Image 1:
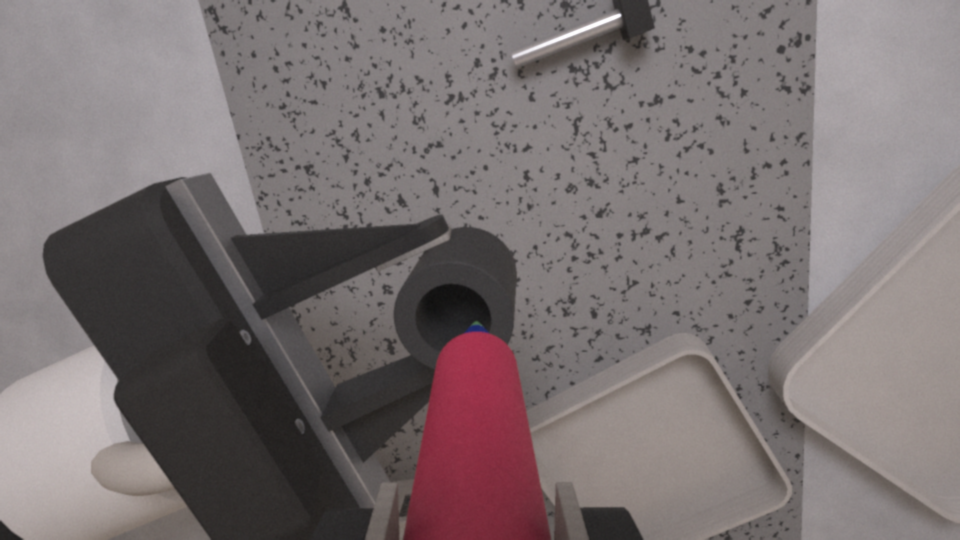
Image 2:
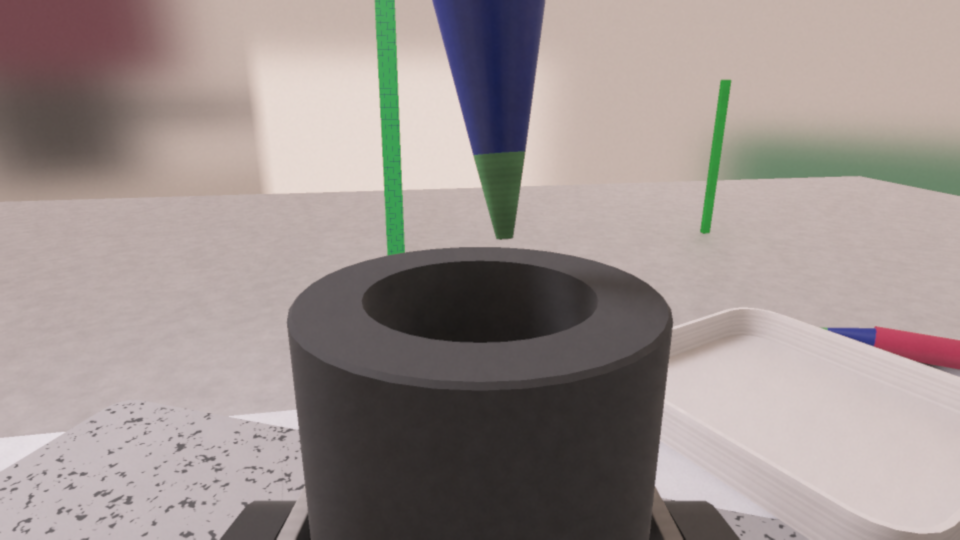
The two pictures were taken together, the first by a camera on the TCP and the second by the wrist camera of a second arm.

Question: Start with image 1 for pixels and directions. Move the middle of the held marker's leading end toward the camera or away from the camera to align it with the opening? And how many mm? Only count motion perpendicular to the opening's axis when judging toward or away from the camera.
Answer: Away, 2.1 mm
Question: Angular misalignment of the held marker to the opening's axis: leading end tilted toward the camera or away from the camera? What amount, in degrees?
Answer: Away, 8°
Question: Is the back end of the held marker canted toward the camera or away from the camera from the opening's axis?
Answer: Toward
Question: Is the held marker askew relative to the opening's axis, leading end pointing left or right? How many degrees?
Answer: Left, 3°
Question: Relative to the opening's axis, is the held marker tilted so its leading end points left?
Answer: Yes
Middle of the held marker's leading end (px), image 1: (476, 324)
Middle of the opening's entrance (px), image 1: (453, 319)
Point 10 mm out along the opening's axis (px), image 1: (448, 334)
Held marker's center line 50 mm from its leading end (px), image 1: (476, 403)
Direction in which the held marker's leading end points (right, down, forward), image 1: [-0.01, -0.20, 0.98]
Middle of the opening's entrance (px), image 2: (479, 293)
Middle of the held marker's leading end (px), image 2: (504, 238)
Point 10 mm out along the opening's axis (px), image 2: (479, 186)
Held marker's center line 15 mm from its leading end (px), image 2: (495, 86)
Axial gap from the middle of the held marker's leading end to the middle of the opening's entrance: 3.6 mm
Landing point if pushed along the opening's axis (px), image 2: (504, 272)
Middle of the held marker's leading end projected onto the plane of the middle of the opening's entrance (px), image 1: (477, 319)
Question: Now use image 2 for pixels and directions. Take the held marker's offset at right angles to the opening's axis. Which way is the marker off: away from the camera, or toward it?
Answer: away
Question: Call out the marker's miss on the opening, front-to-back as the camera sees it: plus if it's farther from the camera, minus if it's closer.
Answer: +6.5 mm
